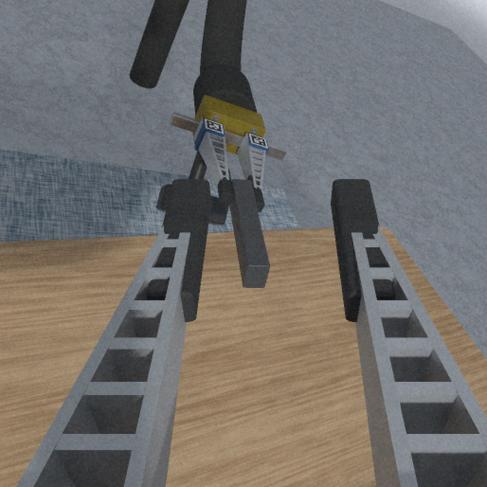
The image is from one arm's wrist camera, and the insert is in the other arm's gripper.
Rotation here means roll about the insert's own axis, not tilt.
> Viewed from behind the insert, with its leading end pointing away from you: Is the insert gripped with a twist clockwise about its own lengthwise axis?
yes
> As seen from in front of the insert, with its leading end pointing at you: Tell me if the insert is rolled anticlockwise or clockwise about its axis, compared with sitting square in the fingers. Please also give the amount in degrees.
anticlockwise, 14 deg
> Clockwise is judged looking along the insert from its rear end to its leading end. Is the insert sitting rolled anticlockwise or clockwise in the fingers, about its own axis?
clockwise
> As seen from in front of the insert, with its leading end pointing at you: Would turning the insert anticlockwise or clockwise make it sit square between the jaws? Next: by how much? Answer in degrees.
clockwise, 14 deg
